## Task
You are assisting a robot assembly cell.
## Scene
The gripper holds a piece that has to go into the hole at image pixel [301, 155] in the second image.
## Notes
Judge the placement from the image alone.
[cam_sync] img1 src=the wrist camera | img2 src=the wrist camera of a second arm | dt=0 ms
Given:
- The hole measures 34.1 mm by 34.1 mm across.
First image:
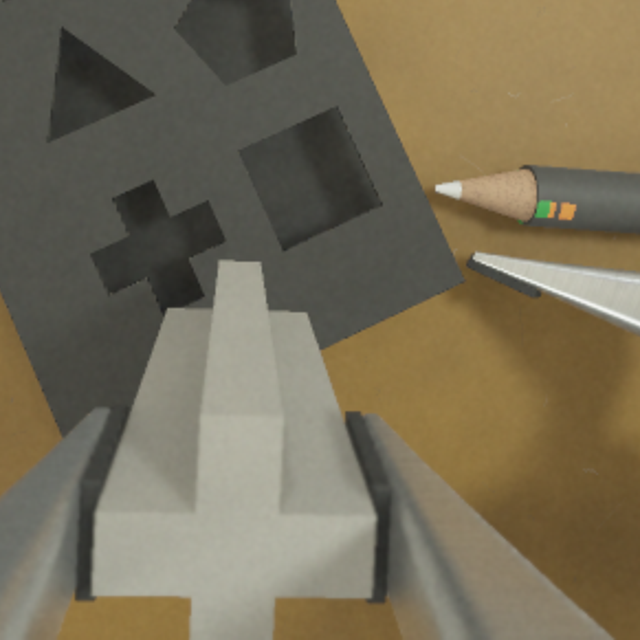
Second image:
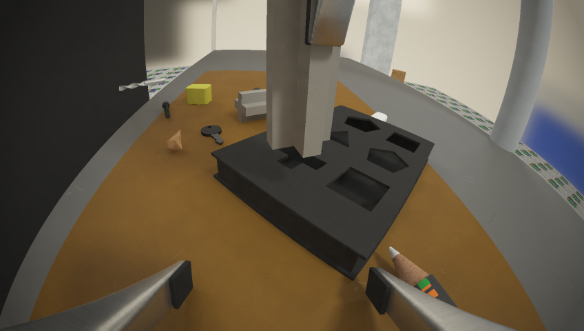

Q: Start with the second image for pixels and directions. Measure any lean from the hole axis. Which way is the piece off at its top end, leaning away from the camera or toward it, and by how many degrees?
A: Toward the camera, 3°
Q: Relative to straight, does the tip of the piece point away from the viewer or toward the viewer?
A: away
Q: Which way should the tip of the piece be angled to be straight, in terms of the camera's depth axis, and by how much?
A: Toward the camera, 3°
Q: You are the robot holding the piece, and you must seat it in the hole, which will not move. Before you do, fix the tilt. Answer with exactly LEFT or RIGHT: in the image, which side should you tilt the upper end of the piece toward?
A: RIGHT
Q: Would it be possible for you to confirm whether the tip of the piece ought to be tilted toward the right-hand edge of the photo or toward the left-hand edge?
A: It ought to be tilted toward the left-hand edge.
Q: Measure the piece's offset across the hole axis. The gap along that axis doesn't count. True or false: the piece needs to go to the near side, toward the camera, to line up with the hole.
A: False
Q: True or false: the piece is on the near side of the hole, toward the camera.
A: True
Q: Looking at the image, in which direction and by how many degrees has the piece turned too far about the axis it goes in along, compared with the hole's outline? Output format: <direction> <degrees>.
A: clockwise 27
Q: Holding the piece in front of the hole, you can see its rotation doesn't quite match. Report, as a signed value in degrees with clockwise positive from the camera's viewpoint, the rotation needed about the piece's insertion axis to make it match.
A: -27 degrees
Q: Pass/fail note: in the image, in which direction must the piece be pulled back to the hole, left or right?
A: Right
